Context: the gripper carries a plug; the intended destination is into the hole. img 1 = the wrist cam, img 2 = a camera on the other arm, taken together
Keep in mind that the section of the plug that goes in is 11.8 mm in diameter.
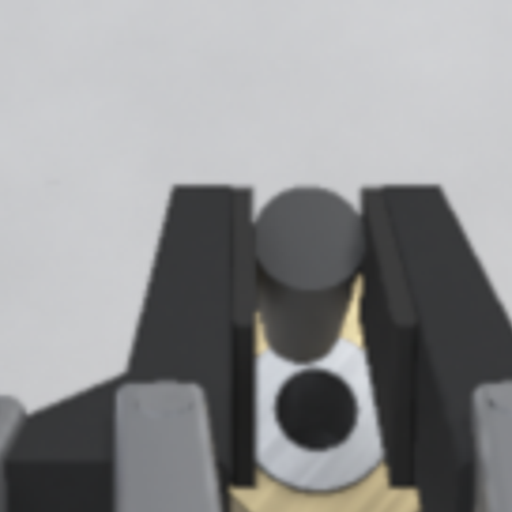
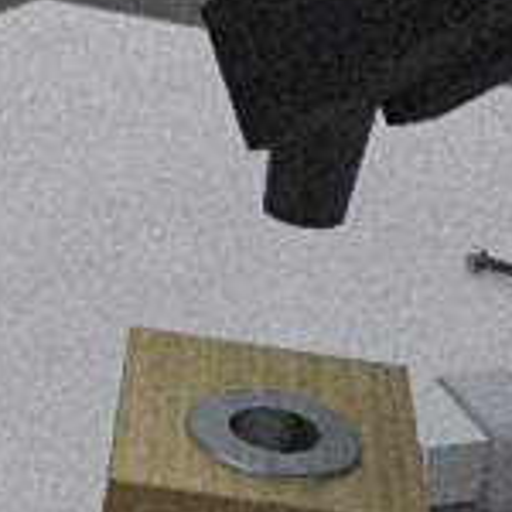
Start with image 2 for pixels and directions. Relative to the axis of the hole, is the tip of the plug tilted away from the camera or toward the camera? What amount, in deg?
0°
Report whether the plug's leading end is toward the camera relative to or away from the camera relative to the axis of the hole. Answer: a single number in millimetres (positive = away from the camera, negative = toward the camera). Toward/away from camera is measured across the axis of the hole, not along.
-2.6
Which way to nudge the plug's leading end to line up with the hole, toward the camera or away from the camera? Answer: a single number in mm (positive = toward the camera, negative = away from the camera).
-2.6
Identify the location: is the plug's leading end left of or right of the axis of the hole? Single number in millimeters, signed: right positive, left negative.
-1.8
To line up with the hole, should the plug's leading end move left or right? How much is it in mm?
Right, 1.8 mm
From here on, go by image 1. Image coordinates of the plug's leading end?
(301, 326)
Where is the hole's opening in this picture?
(316, 408)
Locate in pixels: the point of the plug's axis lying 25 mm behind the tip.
(309, 236)
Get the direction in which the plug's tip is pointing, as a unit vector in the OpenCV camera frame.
[0.00, 0.62, 0.79]
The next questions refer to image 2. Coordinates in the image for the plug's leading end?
(303, 212)
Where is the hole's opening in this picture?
(275, 429)
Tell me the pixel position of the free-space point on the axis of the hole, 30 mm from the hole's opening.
(320, 209)
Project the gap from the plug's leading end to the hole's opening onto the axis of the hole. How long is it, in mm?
30.2 mm
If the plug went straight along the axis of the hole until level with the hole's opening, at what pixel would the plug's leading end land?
(259, 436)
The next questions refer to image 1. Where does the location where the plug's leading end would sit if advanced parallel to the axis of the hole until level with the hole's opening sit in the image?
(293, 411)
